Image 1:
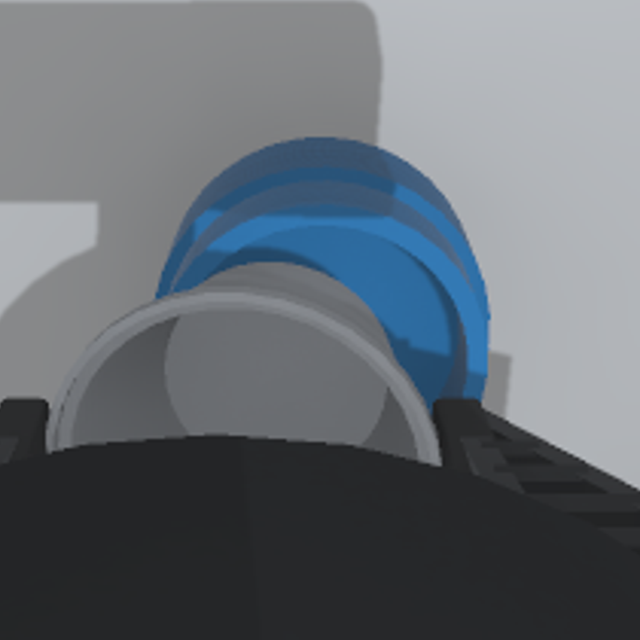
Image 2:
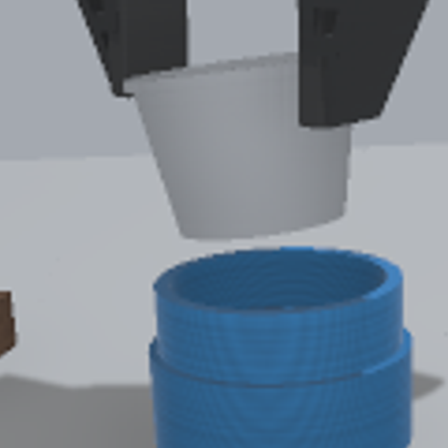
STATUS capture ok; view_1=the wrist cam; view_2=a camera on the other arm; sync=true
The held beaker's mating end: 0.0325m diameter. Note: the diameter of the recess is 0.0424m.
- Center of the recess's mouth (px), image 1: (320, 368)
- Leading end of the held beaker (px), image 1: (275, 375)
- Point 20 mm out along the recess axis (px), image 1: (321, 429)
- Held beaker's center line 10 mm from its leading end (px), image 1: (264, 407)
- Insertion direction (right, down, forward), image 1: [0.04, -0.45, 0.89]
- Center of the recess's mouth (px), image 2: (277, 278)
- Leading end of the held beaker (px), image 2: (262, 222)
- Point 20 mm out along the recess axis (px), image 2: (273, 174)
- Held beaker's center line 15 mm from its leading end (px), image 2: (252, 144)
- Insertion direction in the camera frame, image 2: [0.05, 0.91, 0.40]
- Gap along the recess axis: 9.4 mm
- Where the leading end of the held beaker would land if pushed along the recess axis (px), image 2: (264, 269)
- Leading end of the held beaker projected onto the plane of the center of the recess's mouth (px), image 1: (277, 349)

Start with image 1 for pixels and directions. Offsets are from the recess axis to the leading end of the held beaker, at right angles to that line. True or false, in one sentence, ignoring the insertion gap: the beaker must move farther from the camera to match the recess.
True, it must move farther from the camera.

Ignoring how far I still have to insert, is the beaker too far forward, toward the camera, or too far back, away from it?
It's too far forward.

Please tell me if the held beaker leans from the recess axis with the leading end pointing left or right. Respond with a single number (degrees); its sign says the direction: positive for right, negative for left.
+6

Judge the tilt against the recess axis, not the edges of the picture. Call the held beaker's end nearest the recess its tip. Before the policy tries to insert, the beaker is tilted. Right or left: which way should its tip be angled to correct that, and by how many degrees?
Left, 6 degrees

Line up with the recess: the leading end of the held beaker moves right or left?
Right

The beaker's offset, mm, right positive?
-6.3 mm
